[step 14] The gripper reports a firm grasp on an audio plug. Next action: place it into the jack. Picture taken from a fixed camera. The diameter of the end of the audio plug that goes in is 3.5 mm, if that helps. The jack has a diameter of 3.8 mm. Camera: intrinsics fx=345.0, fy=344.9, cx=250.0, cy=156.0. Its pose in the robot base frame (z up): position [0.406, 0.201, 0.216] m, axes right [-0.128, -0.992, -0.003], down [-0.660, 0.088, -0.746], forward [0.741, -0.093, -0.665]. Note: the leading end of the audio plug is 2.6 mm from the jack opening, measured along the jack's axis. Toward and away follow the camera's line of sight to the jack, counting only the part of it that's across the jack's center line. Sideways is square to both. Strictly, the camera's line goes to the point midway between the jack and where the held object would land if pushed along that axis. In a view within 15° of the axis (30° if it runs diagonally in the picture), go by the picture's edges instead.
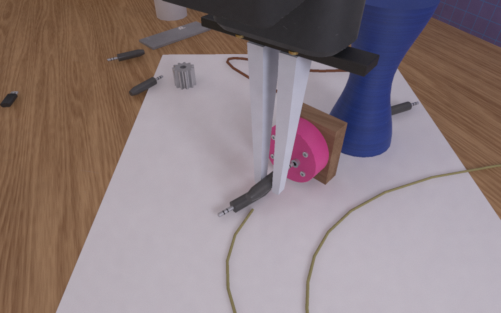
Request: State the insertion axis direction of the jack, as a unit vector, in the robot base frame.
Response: [0.64, -0.77, 0.00]
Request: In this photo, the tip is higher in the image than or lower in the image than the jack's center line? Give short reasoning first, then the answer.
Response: Tip at (292, 163), jack at (294, 163)
Gap along the axis ≈ 2.6 mm
Pushed straight in, it lands at (294, 161)
Its miss has a component of 1.6 px toward the top of the picture
Scale that way ≈ 1.25 px/mm
Offset = 1.6 / 1.25 = 1.3 mm
Answer: Higher
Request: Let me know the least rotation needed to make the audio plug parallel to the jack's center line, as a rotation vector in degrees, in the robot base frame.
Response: [0, 0, 1]
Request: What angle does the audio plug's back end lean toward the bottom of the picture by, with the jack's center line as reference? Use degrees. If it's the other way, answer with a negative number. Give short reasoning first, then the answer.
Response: Tip at (292, 163)
50 mm back along its center line: (249, 197)
If it were straight, that would be at (249, 198)
The difference has a component of 0.9 px toward the top of the picture
At about 1.39 px/mm, that's 0.9 / 1.39 = 0.6 mm
Its back end leans asin(0.6 / 50) = 1° that way, so its tip points toward the bottom of the picture
Answer: -1
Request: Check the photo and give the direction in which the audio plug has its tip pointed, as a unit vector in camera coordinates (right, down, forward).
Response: [0.69, -0.48, 0.54]
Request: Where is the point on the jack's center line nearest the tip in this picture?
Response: (292, 165)
